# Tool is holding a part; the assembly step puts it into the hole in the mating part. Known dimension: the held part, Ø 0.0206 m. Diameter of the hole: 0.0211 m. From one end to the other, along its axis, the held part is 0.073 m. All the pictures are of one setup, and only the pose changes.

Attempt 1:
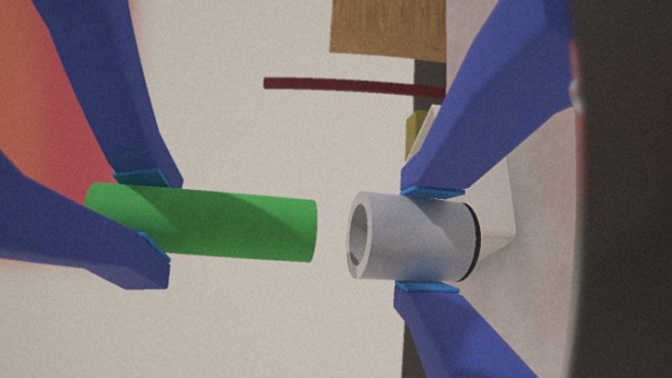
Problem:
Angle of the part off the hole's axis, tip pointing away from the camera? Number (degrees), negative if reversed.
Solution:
0
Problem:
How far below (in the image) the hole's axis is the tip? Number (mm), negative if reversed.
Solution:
0.0
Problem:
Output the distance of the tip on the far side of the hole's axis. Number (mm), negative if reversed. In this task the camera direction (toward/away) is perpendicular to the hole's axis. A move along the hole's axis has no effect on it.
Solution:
0.0

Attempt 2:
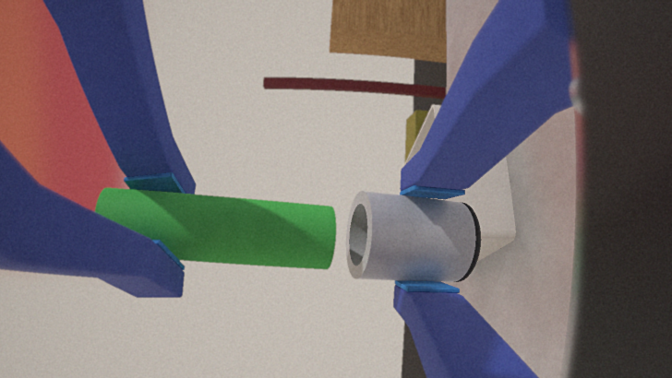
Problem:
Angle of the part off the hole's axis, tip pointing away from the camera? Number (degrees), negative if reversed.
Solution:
0
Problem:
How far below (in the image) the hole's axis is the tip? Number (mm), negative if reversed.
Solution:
1.7
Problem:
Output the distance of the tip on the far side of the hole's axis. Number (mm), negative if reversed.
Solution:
-3.0

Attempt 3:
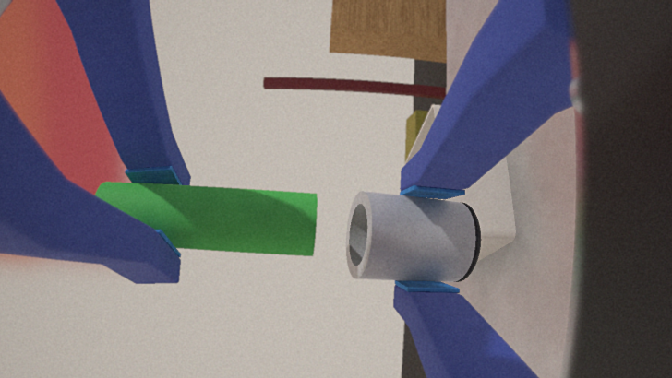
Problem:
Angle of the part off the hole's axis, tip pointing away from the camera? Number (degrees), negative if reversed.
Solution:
-7
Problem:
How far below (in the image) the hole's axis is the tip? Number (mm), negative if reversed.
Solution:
-2.1
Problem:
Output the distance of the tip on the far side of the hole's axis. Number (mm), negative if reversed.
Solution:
-0.9

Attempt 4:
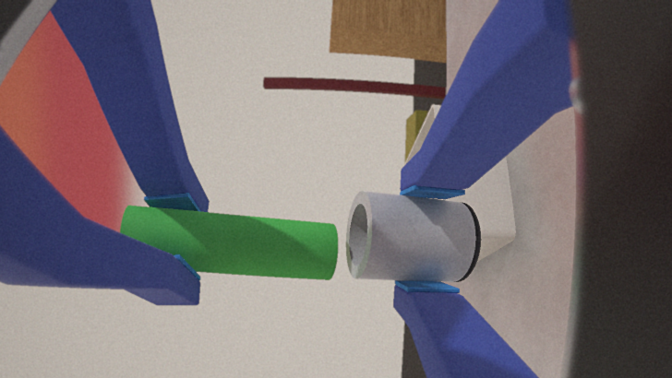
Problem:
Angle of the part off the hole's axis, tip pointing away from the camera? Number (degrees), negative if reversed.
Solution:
2
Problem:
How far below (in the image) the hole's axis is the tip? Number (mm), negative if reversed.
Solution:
6.6
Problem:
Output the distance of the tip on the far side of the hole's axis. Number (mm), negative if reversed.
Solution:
12.1

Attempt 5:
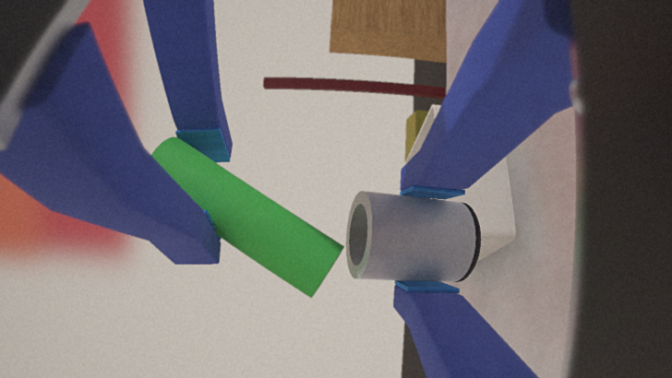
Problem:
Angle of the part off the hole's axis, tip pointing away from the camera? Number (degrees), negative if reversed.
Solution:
-16
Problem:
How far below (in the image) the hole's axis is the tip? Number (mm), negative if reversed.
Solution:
13.2
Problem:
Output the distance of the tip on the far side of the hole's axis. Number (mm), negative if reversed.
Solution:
0.8

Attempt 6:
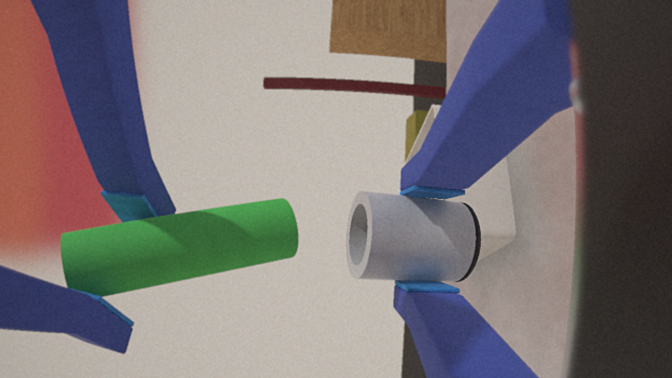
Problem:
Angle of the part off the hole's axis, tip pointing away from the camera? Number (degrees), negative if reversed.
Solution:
16
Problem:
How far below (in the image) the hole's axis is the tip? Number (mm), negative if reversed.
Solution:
-0.4
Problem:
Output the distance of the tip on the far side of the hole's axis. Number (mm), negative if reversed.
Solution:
6.9

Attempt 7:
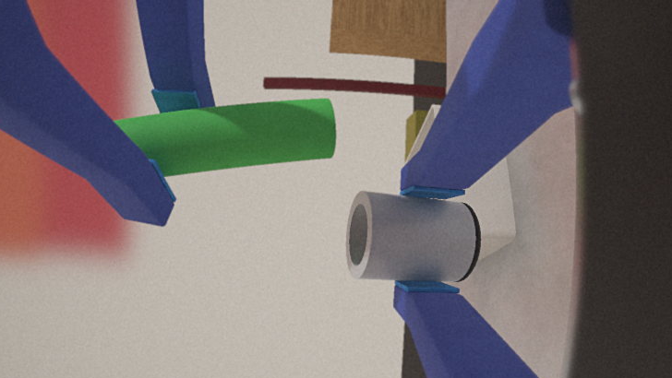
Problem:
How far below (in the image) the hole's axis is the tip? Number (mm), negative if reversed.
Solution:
-34.6

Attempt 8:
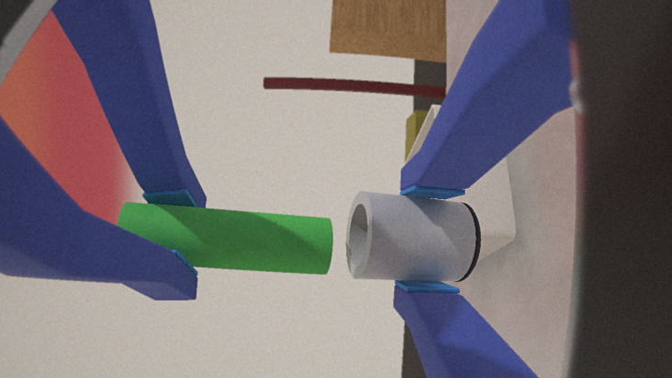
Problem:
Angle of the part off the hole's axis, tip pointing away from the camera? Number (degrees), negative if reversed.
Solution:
0
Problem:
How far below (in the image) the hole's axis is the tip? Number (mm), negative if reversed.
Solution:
4.8
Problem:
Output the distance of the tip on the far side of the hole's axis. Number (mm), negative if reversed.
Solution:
11.9
